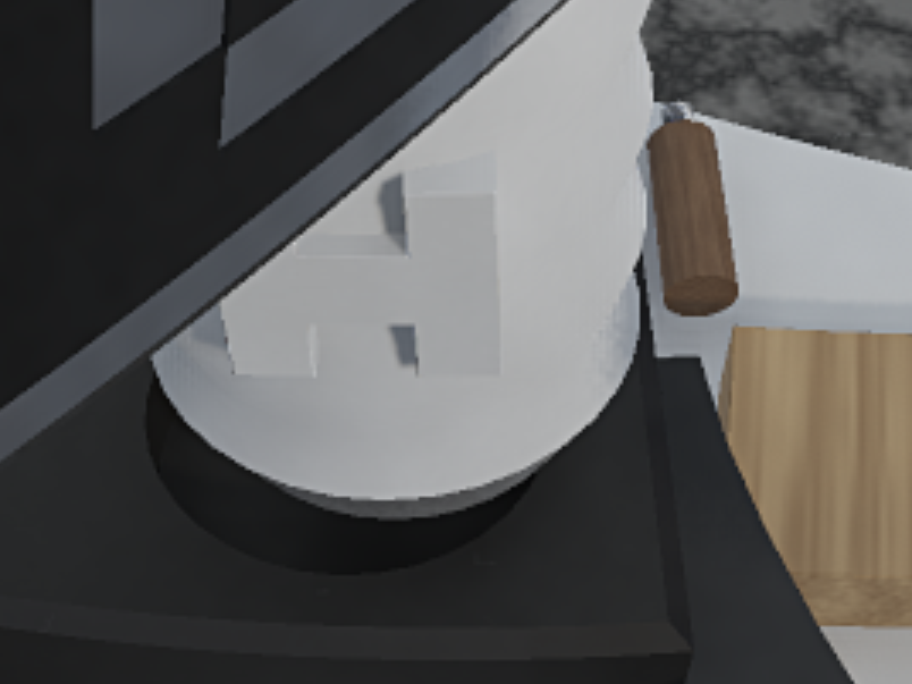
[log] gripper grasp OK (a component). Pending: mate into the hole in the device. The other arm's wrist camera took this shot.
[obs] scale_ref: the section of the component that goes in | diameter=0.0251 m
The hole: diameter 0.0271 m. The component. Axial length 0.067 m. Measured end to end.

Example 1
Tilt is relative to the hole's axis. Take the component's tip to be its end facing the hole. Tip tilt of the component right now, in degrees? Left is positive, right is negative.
-1.8°
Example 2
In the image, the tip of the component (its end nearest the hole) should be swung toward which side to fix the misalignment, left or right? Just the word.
left
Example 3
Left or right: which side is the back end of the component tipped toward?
Left
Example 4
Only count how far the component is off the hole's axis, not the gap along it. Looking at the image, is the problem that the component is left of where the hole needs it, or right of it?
It's right of it.
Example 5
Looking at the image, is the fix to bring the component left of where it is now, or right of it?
The fix is to bring it left.
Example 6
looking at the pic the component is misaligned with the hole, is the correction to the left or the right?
to the left
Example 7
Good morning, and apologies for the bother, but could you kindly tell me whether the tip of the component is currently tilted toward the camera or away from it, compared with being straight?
Toward
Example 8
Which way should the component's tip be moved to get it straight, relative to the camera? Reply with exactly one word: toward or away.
away
